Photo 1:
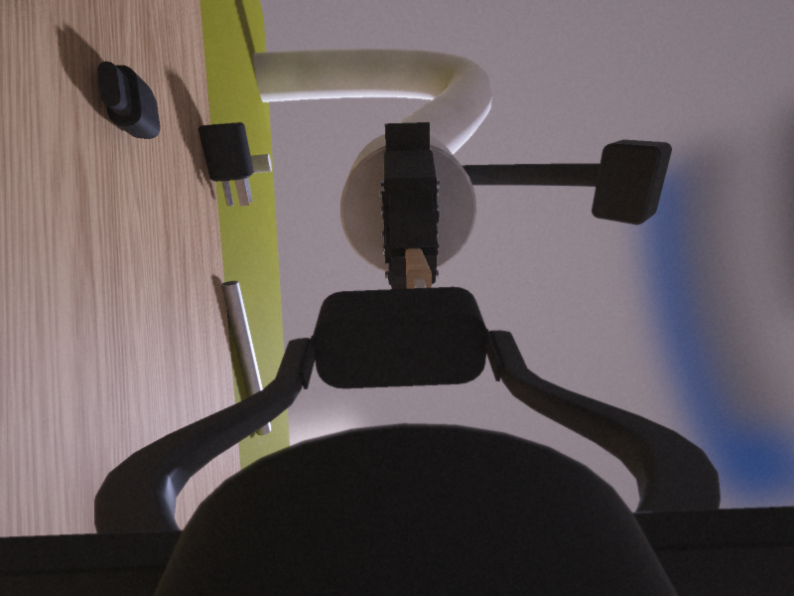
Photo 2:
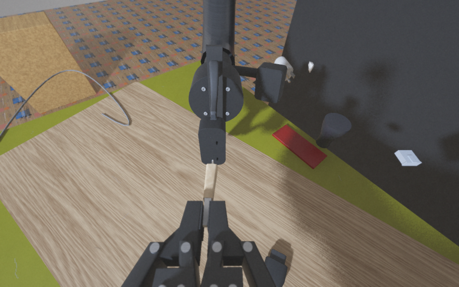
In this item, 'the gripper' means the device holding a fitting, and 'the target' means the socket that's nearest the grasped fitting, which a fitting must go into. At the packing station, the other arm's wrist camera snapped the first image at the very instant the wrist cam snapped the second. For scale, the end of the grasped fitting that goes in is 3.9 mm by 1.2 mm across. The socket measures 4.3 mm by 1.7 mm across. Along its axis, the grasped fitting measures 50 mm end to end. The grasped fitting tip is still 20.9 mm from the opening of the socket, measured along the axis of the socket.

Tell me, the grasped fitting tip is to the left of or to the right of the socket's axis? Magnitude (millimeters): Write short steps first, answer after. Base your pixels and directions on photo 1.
Tip at (420, 287), socket at (421, 310)
Gap along the axis ≈ 20.9 mm
Pushed straight in, it lands at (424, 317)
Its miss has a component of 2.2 px right
Scale that way ≈ 3.3 px/mm
Offset = 2.2 / 3.3 = 0.7 mm
Answer: 0.7 mm right
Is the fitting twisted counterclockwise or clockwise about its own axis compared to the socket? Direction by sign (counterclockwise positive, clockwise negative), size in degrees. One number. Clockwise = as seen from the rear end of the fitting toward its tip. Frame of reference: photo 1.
0
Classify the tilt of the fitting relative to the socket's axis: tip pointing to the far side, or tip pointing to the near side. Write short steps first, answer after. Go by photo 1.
Tip at (420, 287)
30 mm back along its center line: (414, 258)
If it were straight, that would be at (415, 254)
The difference has a component of 3.7 px to the far side
At about 2.26 px/mm, that's 3.7 / 2.26 = 1.6 mm
Its rear end leans asin(1.6 / 30) = 3° that way, so its tip points to the near side
Answer: Near side
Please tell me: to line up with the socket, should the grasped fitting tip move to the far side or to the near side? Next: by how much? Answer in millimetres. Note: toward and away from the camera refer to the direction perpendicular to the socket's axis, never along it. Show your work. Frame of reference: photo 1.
Photo 1: tip at (420, 287), socket at (421, 310)
Photo 2: tip at (213, 160), socket at (216, 143)
Let g be the gap along the axis, d the offset away from photo 1's camera, and s the offset to the right in photo 1
s ≈ 0.7 mm
In photo 1 it looks 8.2 mm out along the axis: 0.5 g - 0.87 d = 8.2
In photo 2 it looks 14.1 mm out along the axis: 0.7 g - 0.04 d - 0.71 s = 14.1
Solving: g = 21.0 mm, d = 2.6 mm
Answer: 2.6 mm to the near side
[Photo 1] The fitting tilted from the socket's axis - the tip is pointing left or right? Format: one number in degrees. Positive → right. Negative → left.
+1
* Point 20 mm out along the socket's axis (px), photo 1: (417, 282)
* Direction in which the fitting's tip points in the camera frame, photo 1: [0.03, 0.42, -0.91]
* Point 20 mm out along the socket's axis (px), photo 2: (216, 160)
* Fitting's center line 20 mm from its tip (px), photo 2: (210, 182)
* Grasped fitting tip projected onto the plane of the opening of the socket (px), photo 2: (213, 142)
